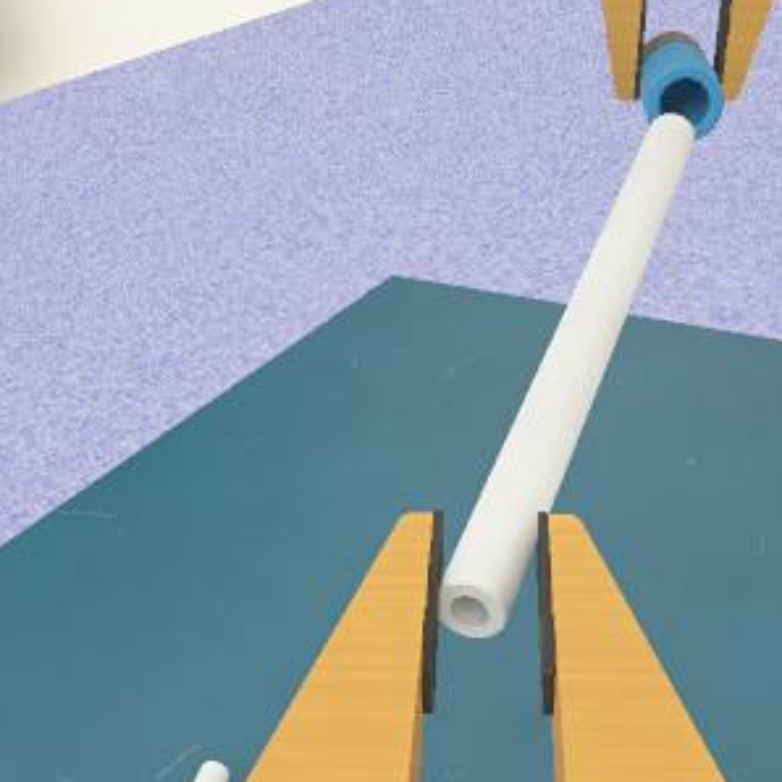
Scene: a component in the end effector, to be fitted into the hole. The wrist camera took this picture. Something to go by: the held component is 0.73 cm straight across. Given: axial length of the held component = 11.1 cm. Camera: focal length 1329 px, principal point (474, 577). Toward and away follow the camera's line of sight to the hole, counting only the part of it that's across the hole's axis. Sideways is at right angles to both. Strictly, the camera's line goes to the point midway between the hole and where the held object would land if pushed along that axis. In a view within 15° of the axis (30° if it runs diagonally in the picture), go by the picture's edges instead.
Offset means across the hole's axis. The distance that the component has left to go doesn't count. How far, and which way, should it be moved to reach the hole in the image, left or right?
3.7 mm right
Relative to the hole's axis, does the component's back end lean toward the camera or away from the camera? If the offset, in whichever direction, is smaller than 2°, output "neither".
neither
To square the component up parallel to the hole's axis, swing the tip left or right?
left
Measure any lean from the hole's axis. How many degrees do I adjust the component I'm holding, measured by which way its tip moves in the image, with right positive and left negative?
-17°
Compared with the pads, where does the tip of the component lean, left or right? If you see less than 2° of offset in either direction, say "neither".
right
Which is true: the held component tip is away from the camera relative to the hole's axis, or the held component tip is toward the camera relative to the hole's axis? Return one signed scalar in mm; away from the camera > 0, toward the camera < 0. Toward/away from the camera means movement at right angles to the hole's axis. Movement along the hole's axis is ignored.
0.6
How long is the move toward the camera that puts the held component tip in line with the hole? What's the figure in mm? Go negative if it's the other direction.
0.6
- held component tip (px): (671, 136)
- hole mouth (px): (684, 105)
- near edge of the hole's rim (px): (675, 81)
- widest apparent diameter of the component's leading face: 47 px
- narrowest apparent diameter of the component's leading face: 45 px
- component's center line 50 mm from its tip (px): (603, 297)
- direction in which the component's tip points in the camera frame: [0.28, -0.65, 0.71]
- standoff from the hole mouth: 10.0 mm
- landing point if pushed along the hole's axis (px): (664, 118)
